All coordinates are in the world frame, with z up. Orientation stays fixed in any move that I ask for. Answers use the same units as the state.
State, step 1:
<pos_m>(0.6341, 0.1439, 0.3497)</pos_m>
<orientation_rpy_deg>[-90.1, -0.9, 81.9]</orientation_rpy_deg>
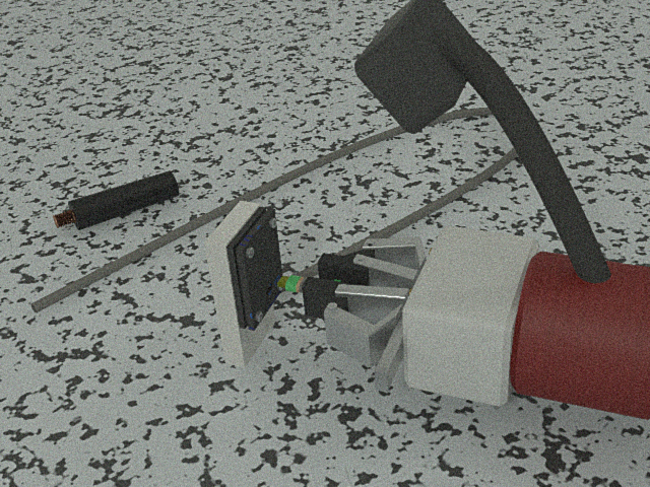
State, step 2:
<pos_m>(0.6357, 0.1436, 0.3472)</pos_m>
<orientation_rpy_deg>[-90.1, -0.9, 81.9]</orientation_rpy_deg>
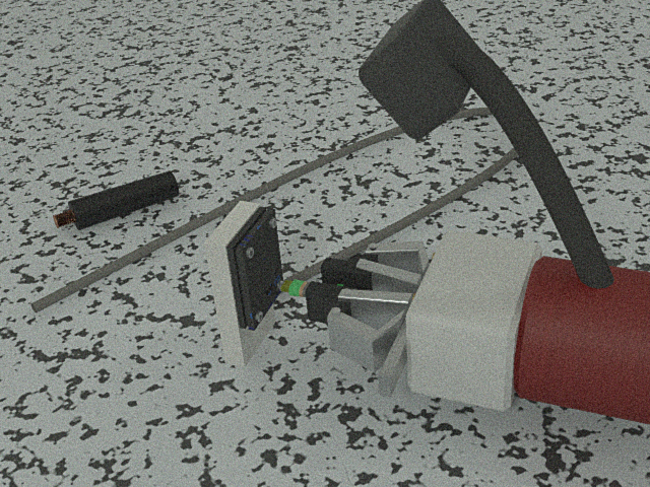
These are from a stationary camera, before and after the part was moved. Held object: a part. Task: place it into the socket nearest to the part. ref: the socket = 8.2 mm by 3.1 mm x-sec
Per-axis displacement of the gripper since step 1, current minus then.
(0.0016, -0.0003, -0.0025)
